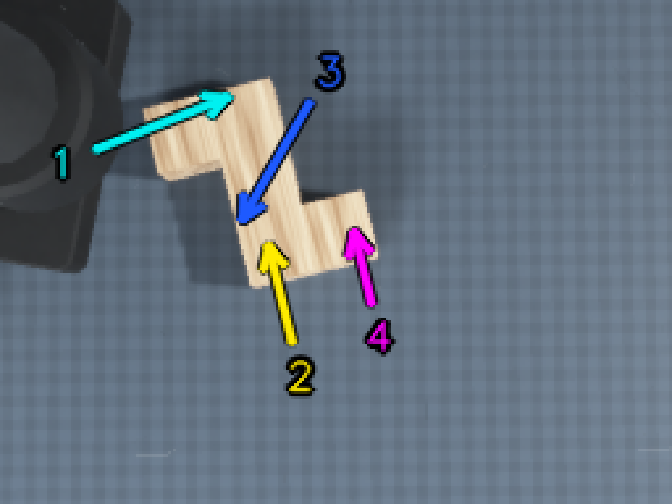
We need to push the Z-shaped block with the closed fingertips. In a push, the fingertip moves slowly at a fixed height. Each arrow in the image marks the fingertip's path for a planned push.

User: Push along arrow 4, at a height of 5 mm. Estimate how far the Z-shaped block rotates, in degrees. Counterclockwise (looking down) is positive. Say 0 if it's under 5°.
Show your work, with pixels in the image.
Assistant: The push goes from (371, 302) to (354, 232).
In the image, it goes mostly up.
The center of mass is at (263, 185).
The push's line passes right of the center of mass.
Pushing up, right of the center of mass, turns it counterclockwise.
Answer: 19
